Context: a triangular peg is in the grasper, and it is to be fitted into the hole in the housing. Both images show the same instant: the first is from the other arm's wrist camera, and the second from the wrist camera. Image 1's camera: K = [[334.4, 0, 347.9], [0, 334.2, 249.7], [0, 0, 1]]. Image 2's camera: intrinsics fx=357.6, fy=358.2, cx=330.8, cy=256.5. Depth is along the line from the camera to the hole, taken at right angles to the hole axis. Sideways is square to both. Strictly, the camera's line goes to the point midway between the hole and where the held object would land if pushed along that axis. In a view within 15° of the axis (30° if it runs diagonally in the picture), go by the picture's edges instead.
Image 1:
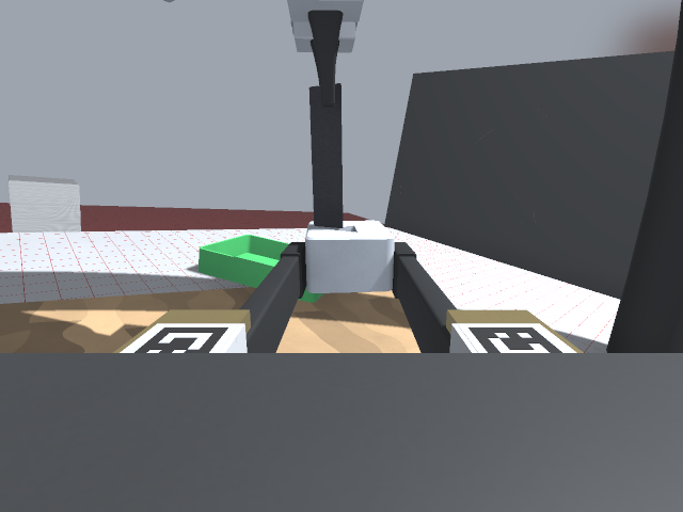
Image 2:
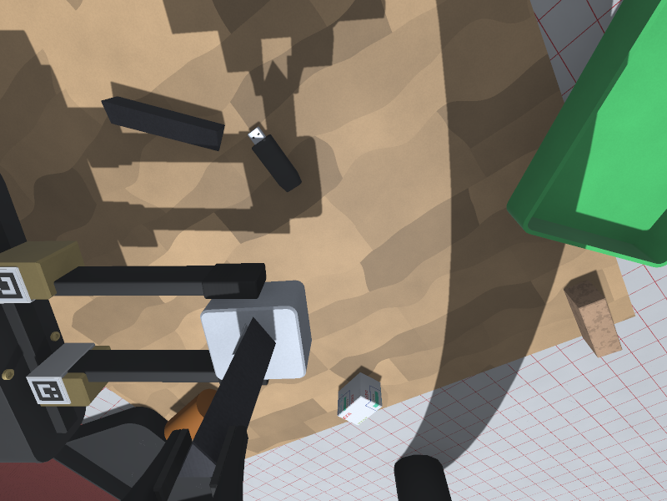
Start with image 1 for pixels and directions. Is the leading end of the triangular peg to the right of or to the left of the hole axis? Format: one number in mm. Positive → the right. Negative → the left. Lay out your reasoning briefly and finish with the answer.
Tip at [332, 225], hole at [344, 228]
Gap along the axis ≈ 0.6 mm
Pushed straight in, it lands at [332, 227]
Its miss has a component of 11.6 px to the left
Scale that way ≈ 2.13 px/mm
Offset = 11.6 / 2.13 = 5.4 mm
=> -5.4
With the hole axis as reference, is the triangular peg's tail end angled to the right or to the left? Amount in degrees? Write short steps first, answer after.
Tip at [332, 225]
50 mm back along its center line: [330, 113]
If it were straight, that would be at [331, 113]
The difference has a component of 1.4 px to the left
At about 2.29 px/mm, that's 1.4 / 2.29 = 0.6 mm
Its tail end leans asin(0.6 / 50) = 1° that way, so its tip points to the right
=> left, 1 degree
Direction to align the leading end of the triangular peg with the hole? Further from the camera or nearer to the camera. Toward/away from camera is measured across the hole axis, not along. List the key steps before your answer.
Image 1: tip at [332, 225], hole at [344, 228]
Image 2: tip at [256, 334], hole at [249, 344]
Let g be the gap along the axis, d the offset away from image 1's camera, and s the offset to the right in image 1
s ≈ -5.5 mm
In image 1 it looks 1.3 mm out along the axis: 0.98 g + 0.19 d = 1.3
In image 2 it looks 1.1 mm across the axis (right is positive): 0.89 d + 0.45 s = 1.1
Solving: g = 0.5 mm, d = 4.0 mm
=> nearer
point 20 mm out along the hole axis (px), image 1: [344, 184]
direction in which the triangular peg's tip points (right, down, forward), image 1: [0.01, 0.97, 0.25]
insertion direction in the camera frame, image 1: [0.00, 0.97, 0.25]
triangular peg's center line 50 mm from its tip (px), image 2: [214, 433]
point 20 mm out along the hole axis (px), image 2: [235, 376]
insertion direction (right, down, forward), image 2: [0.06, -0.39, 0.92]
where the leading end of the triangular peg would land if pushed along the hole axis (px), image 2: [257, 333]
